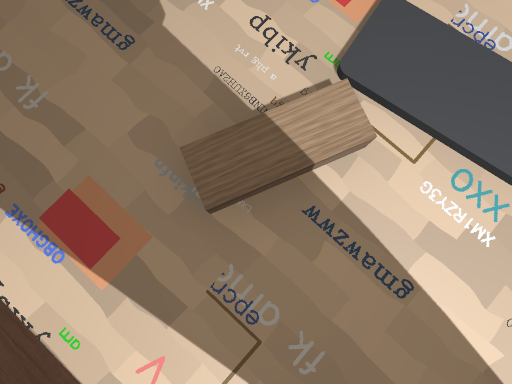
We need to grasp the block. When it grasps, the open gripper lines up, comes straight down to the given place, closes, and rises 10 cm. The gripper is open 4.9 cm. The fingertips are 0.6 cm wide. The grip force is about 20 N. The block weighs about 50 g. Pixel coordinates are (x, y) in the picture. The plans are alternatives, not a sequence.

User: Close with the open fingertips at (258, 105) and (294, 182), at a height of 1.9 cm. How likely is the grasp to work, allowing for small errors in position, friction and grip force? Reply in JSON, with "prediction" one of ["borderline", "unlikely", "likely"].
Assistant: {"prediction": "borderline"}

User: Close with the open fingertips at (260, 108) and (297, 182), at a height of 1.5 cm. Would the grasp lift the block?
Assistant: Yes.

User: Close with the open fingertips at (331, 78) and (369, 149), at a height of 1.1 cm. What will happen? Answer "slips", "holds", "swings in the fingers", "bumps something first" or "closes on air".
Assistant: holds

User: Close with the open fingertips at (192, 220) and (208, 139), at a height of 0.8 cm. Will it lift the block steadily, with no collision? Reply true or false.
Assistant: false

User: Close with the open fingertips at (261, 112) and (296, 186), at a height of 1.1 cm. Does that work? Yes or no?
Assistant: Yes

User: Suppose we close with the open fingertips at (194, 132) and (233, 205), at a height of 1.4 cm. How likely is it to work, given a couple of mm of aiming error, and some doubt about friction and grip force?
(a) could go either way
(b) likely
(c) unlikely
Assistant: b
